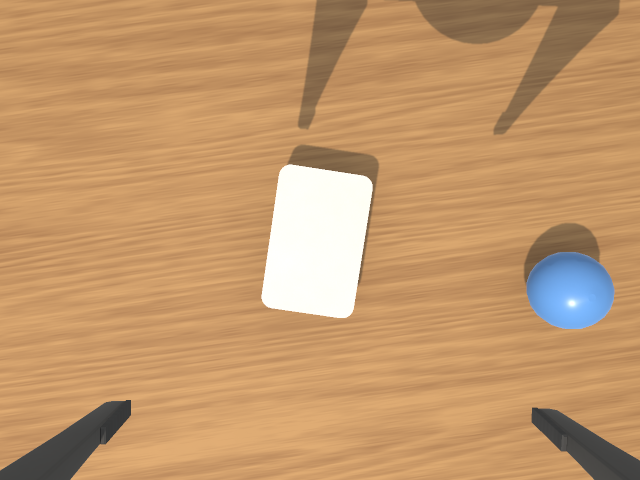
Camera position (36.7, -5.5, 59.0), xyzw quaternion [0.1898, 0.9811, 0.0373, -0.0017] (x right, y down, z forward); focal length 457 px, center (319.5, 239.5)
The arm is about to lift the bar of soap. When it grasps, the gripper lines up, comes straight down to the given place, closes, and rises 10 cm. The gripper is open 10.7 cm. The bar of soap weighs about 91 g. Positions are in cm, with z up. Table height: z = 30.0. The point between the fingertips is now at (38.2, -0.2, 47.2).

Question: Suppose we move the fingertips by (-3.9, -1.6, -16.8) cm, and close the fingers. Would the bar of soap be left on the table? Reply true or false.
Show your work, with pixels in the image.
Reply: Open fingertips: (284, 244) and (453, 248)
Their height above the table: 0.4 cm
Way in: a finger hits the bar of soap at (281, 250).
Answer: true

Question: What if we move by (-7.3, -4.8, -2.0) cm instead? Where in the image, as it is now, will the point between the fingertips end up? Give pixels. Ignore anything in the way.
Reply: (496, 149)

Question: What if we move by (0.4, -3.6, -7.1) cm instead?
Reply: (283, 260)

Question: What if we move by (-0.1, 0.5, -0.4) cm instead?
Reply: (342, 417)

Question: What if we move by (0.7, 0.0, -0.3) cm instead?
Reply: (308, 416)

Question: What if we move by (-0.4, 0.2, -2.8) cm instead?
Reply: (344, 374)

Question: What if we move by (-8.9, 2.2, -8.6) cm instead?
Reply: (522, 298)

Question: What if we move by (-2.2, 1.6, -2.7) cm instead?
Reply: (410, 393)

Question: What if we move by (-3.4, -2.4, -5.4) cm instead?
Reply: (384, 257)
